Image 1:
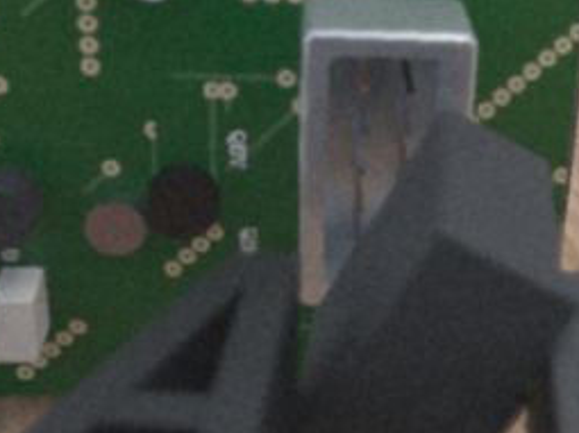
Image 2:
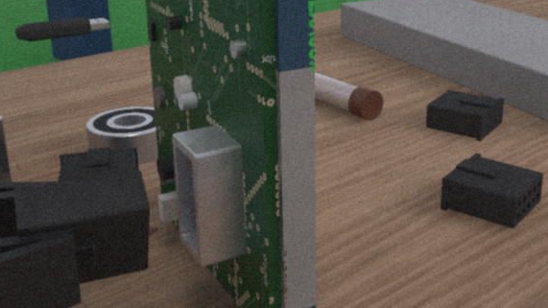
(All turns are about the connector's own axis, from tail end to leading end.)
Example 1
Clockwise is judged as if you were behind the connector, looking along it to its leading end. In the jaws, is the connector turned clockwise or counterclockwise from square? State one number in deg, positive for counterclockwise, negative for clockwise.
-26.4
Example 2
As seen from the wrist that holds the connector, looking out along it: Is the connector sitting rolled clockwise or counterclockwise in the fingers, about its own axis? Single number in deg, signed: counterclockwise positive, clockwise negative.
-26.4
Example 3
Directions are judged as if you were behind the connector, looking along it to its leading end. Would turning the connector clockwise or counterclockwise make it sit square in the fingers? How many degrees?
26.4° counterclockwise
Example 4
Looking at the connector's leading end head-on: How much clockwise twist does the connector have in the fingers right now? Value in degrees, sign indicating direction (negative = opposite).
-26.4
